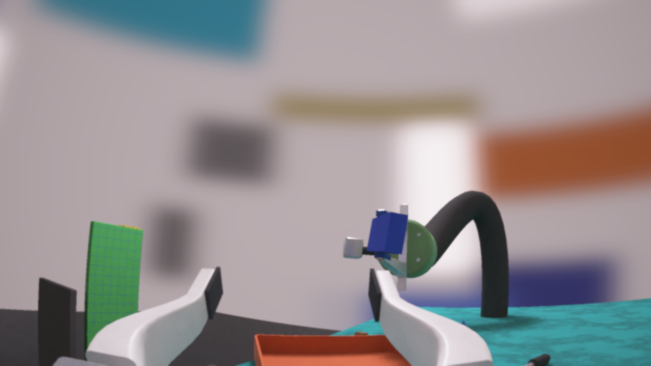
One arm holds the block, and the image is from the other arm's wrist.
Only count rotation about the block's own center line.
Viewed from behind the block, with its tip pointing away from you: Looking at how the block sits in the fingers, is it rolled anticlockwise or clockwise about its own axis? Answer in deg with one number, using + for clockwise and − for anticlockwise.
-7
